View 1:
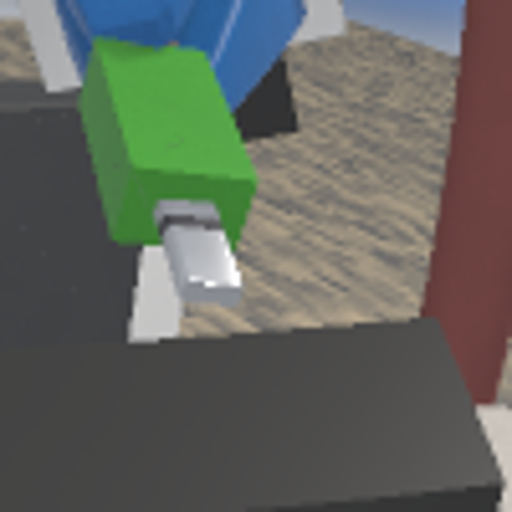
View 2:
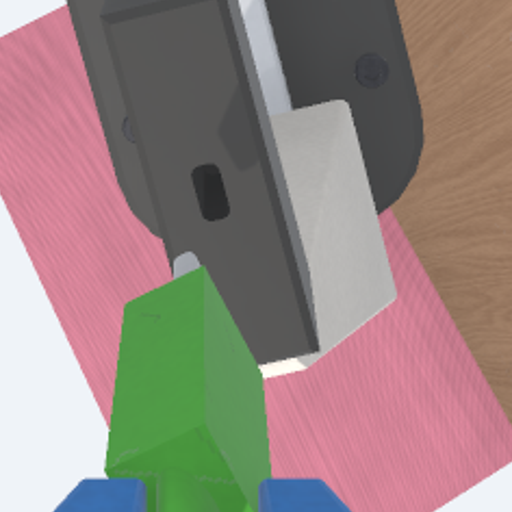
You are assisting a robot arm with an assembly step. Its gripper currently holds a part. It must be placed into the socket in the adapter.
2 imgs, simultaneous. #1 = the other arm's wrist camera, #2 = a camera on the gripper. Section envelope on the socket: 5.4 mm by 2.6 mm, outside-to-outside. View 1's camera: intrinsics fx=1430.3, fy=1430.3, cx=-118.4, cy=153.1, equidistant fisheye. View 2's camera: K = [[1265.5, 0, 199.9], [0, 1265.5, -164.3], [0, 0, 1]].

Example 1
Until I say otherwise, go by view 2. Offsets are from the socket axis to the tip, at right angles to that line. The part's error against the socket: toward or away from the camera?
Away

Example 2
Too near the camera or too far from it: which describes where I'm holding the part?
Too far from it.

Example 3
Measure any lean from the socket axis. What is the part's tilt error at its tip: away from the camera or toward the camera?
The tip is off by 2° away from the camera.

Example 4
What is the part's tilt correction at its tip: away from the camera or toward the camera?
The tip needs 2° toward the camera.

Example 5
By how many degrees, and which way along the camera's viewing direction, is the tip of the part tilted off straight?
2° away from the camera

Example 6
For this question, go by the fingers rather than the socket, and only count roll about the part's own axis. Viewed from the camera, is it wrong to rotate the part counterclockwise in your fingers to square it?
Yes

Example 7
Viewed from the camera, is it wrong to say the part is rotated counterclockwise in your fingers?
No

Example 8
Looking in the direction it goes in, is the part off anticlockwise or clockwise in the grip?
anticlockwise

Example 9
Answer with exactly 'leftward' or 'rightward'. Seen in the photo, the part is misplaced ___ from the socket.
leftward

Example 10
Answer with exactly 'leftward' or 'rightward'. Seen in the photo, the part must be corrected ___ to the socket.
rightward

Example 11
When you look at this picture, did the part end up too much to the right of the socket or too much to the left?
left

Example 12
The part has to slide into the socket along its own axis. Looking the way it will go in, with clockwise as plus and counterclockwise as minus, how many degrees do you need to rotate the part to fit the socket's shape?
+12°
